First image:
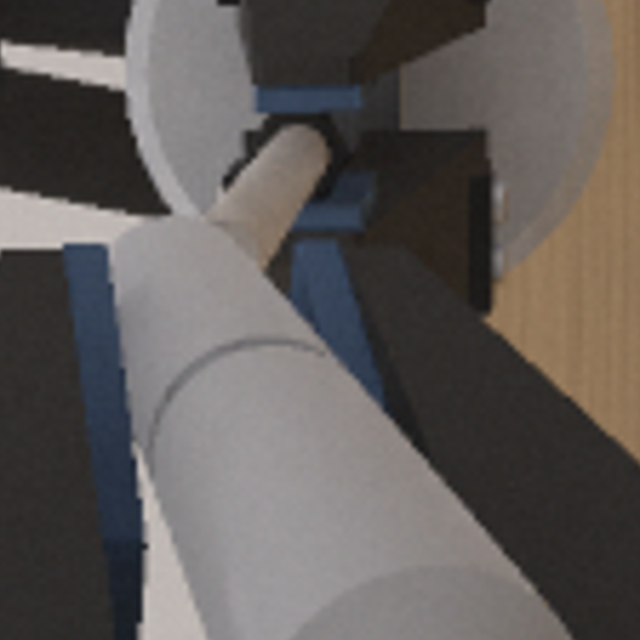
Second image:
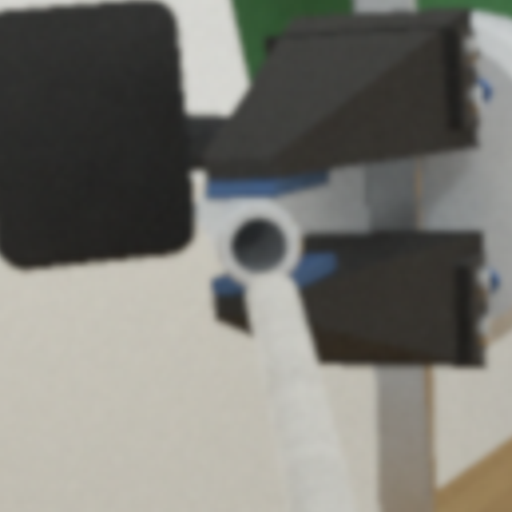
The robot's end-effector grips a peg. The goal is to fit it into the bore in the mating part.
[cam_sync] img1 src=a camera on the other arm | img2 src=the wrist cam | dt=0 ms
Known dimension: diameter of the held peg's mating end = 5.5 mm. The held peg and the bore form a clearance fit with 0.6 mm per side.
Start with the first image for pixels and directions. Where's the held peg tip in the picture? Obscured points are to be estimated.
(218, 262)

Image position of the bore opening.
(172, 297)

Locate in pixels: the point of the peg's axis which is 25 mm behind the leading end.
(262, 204)

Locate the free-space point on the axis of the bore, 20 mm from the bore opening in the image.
(139, 240)

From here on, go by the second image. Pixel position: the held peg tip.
(271, 296)

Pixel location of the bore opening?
(259, 245)

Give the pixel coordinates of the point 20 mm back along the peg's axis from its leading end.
(291, 378)

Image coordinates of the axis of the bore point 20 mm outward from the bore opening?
(275, 264)

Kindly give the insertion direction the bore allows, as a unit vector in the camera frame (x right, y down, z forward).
[0.04, -0.30, 0.95]

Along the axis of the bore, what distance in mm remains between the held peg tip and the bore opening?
11.8 mm

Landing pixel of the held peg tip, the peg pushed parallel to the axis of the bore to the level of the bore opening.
(262, 282)

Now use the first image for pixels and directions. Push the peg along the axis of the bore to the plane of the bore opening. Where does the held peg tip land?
(246, 298)

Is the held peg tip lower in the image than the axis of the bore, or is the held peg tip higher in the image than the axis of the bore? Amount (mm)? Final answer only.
0.0 mm

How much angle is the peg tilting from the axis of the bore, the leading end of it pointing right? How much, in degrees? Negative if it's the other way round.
-15

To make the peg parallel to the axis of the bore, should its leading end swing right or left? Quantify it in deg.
15° right

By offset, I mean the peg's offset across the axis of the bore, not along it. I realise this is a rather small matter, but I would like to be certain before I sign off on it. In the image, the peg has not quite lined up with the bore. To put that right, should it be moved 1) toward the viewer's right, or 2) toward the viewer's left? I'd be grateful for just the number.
2

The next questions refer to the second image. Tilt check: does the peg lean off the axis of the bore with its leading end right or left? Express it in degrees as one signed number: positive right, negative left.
-1
